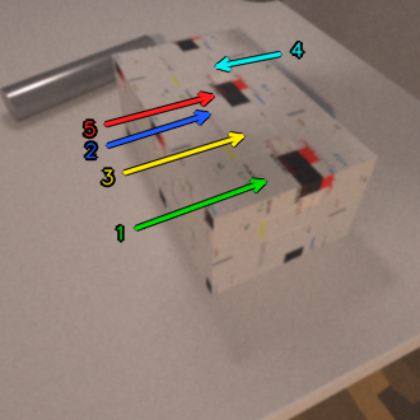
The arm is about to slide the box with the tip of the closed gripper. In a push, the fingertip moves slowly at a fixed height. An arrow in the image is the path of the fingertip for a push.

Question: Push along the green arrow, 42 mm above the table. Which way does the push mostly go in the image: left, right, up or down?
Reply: right

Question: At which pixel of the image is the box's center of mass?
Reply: (223, 140)

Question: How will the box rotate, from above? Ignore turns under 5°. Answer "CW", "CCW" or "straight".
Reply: CCW
